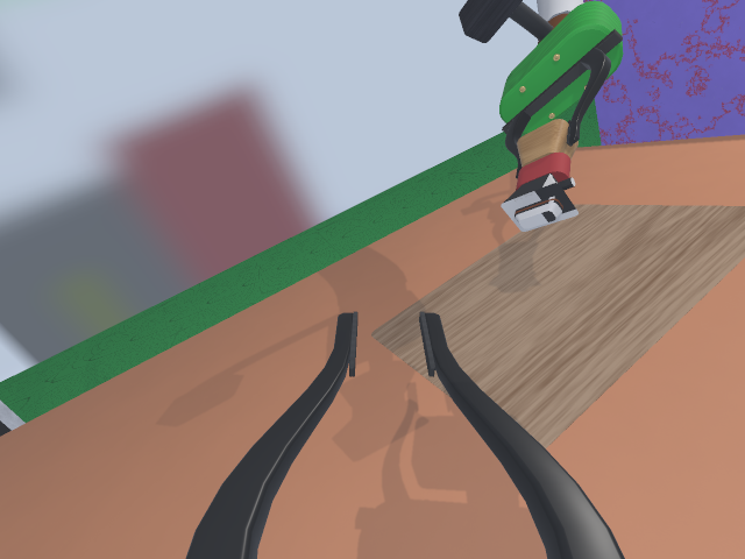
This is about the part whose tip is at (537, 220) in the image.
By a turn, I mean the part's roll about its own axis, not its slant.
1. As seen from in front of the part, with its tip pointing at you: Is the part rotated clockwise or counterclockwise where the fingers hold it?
Clockwise

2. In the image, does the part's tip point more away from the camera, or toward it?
Toward

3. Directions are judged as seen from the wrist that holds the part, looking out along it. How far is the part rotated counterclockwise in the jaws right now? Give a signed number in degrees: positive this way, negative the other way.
+13

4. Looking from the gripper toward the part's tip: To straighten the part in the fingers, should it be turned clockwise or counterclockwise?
Clockwise

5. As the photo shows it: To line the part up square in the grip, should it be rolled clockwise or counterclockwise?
Counterclockwise
